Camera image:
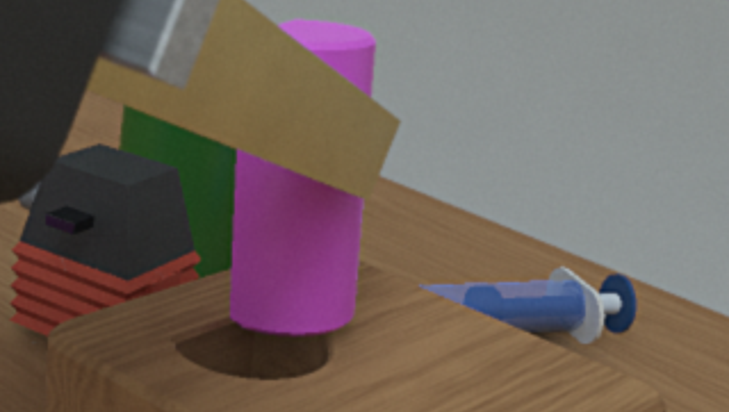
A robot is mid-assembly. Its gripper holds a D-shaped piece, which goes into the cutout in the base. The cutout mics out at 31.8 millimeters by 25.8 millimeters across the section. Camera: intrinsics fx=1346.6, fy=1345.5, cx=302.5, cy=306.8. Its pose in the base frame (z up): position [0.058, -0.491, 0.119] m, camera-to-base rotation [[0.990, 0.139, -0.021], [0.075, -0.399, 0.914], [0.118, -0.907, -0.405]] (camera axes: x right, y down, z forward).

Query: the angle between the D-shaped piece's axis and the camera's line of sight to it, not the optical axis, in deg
69
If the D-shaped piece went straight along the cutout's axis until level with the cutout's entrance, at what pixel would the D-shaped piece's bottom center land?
(285,327)
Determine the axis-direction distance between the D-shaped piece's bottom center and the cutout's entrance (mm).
3.4
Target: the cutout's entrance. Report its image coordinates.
(252,341)
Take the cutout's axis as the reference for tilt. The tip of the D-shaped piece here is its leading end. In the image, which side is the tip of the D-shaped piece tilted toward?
Right
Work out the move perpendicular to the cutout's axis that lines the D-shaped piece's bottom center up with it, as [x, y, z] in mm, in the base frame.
[-6.1, -8.7, 0.0]
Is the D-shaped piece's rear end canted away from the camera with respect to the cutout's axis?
Yes
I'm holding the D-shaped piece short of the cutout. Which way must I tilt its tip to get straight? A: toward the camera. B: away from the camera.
B
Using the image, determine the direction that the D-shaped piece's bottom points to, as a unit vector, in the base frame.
[0.06, -0.05, -1.00]
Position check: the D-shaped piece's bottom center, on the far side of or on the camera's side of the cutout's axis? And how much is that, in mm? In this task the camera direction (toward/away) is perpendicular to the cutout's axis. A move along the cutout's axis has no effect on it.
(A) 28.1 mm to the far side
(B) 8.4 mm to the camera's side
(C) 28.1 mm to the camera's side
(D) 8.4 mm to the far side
D
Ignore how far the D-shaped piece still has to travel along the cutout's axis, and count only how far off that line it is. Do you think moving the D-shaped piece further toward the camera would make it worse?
No
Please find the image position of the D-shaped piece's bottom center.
(287,313)
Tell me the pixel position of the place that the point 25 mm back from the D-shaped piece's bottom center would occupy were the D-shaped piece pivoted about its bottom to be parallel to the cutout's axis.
(301,201)
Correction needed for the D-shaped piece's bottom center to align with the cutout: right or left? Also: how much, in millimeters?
6.5 mm left
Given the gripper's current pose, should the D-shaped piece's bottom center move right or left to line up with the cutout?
Left
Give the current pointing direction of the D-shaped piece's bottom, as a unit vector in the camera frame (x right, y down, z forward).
[-0.06, 0.93, 0.36]
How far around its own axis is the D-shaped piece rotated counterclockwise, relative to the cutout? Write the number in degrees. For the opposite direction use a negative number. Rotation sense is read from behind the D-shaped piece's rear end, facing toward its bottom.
+17
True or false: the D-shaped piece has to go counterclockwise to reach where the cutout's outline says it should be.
False.
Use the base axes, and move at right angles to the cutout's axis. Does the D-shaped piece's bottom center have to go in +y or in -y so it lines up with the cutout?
-y
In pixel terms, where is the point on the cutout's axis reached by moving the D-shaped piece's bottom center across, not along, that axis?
(254,326)
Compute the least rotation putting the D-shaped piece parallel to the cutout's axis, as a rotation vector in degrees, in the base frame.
[3, 4, 0]
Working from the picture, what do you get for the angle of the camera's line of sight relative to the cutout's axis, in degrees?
64
